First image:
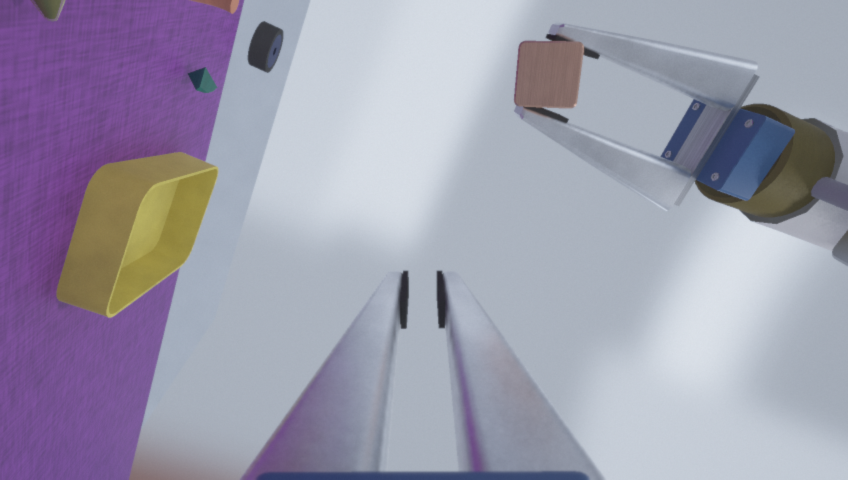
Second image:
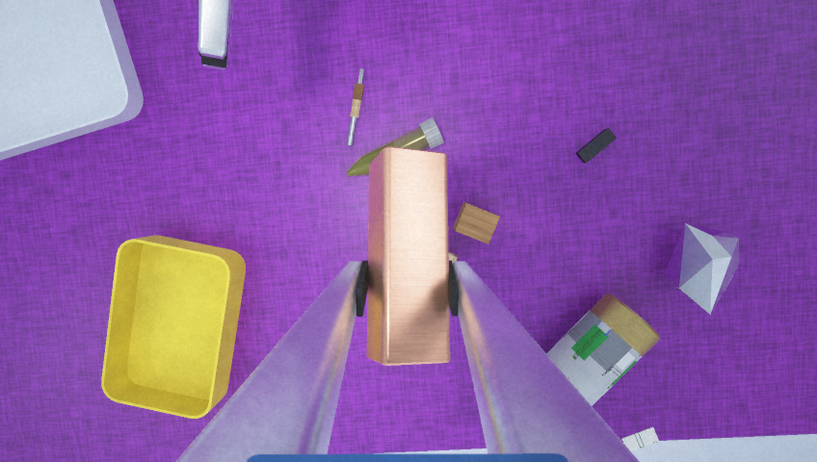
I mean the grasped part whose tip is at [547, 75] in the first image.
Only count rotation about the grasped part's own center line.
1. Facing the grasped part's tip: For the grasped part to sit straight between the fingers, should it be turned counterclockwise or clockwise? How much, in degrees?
Clockwise, 19°

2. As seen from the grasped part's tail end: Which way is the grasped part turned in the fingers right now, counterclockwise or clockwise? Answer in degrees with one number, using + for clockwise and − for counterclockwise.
19

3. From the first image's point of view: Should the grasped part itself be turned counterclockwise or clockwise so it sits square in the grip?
Clockwise

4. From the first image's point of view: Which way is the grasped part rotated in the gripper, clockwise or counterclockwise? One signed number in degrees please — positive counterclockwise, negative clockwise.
19
